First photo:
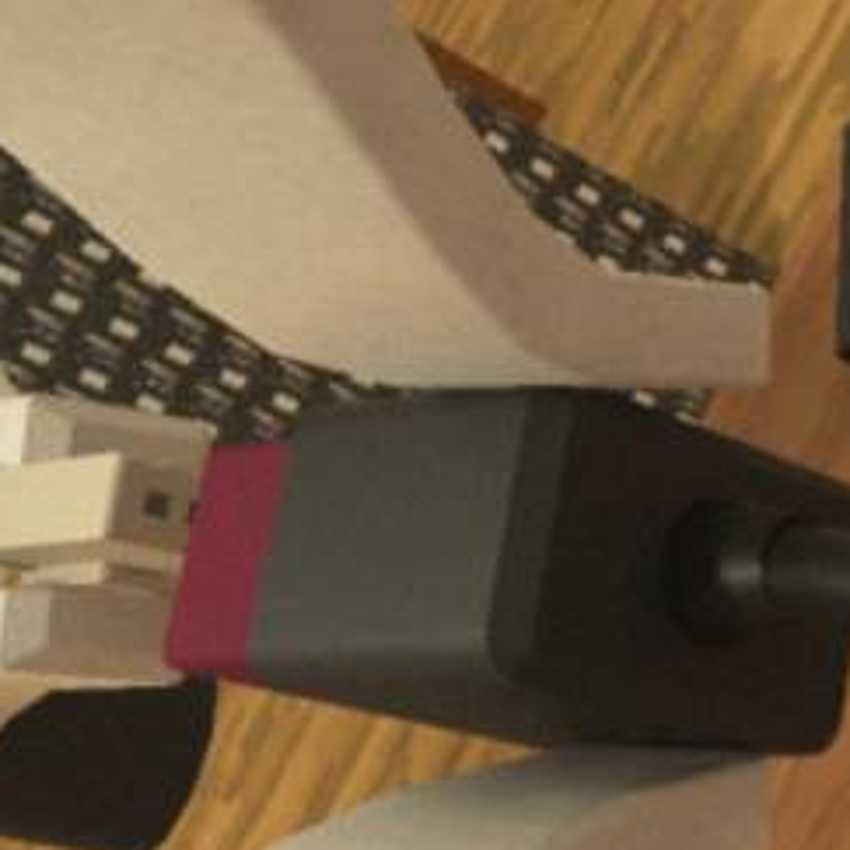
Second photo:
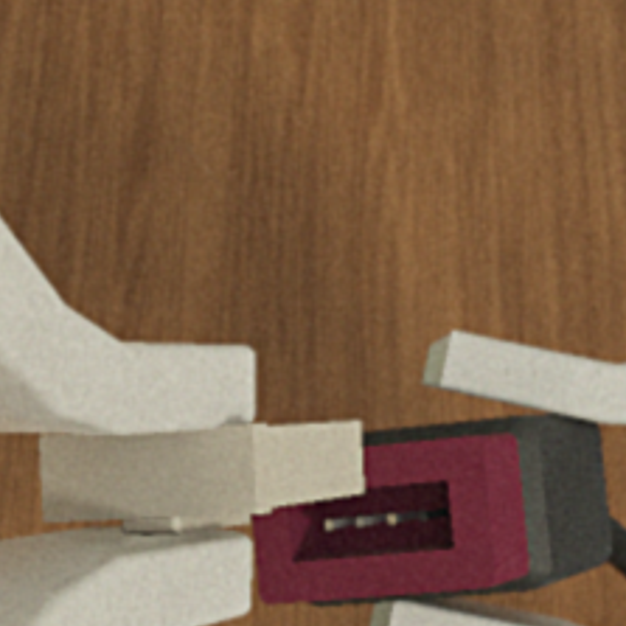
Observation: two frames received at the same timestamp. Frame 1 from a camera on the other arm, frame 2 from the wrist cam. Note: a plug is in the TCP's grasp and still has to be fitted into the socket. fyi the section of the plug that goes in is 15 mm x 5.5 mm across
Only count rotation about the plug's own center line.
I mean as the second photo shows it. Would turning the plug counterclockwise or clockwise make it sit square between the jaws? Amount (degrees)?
4 deg clockwise
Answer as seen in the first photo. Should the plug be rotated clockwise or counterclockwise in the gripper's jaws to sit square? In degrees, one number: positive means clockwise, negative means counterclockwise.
-4
